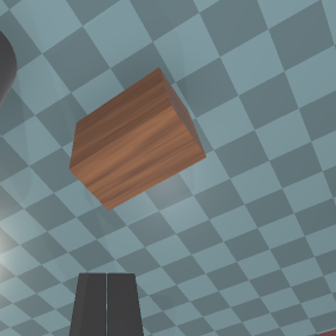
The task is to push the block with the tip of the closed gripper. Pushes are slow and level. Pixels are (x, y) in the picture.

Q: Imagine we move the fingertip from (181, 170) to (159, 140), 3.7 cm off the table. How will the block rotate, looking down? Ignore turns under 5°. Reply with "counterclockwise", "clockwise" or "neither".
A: counterclockwise
